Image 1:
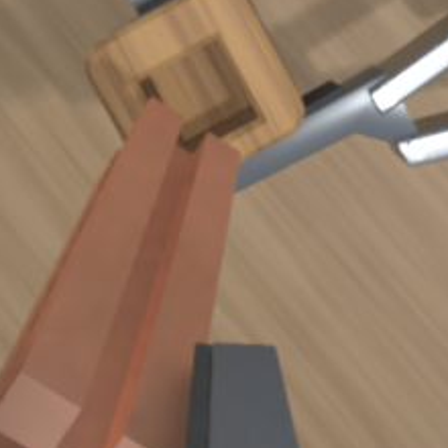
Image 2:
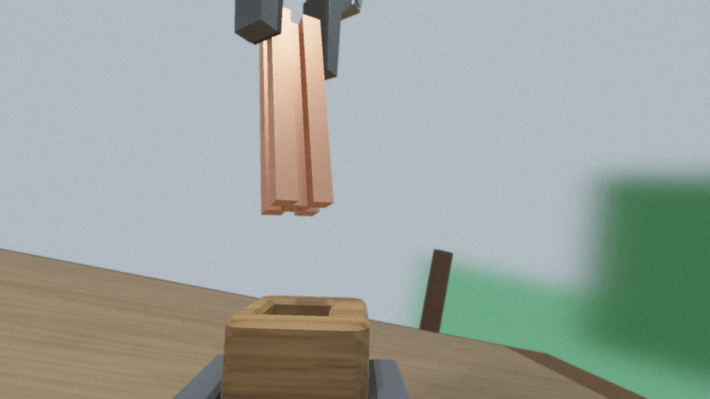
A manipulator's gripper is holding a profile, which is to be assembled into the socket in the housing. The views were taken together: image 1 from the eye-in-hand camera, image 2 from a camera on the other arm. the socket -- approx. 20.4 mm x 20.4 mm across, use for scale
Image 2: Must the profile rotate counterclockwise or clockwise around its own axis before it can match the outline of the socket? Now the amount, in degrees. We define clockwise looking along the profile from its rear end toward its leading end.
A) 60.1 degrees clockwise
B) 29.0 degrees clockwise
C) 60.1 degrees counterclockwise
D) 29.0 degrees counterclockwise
B

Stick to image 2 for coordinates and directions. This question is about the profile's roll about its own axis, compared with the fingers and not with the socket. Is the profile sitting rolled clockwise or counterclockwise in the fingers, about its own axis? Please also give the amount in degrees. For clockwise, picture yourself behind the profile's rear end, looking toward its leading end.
29.2 degrees clockwise

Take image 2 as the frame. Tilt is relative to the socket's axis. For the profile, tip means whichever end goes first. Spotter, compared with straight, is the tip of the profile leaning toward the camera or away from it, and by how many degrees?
Toward the camera, 10.1°

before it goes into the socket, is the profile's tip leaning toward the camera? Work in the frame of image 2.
yes

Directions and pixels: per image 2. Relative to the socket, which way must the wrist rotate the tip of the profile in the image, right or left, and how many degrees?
Left, 4.9 degrees

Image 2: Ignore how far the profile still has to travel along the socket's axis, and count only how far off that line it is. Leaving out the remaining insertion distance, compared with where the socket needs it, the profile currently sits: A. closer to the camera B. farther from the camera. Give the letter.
B

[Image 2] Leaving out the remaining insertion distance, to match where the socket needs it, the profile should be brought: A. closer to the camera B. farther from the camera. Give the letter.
A

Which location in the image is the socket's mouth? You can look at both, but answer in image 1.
x=198, y=101

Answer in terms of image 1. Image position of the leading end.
x=169, y=165

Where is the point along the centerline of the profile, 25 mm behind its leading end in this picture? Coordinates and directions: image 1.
x=145, y=233

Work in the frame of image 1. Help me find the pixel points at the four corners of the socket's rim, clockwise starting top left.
x=136, y=83, x=215, y=39, x=259, y=119, x=180, y=162

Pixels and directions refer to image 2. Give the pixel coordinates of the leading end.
x=296, y=208

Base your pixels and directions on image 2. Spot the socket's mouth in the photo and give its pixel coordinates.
x=298, y=306

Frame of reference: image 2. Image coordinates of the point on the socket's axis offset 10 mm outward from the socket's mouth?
x=299, y=274

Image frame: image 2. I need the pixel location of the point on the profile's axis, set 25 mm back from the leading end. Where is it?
x=293, y=144

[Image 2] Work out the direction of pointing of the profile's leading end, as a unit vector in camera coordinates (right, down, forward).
[0.09, 0.96, -0.28]

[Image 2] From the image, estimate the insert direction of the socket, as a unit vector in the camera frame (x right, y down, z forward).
[-0.03, 0.99, -0.12]

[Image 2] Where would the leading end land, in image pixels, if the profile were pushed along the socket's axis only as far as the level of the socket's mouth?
x=292, y=302

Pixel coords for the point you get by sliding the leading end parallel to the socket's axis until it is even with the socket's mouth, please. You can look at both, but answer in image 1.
x=179, y=127

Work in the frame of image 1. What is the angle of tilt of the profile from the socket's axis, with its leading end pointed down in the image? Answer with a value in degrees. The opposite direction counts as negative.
-10.2

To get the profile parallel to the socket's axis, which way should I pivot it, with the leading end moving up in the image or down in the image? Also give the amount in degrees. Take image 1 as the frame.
10.2 degrees down
